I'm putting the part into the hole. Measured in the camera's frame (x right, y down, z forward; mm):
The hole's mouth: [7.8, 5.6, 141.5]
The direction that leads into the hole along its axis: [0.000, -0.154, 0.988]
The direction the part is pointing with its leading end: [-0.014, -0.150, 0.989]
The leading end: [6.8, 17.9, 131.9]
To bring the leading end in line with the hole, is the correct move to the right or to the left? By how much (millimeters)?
Right, 1.0 mm
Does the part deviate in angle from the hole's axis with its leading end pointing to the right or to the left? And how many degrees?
Left, 1°
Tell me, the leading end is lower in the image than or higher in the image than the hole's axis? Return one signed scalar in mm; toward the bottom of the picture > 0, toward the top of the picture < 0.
10.6
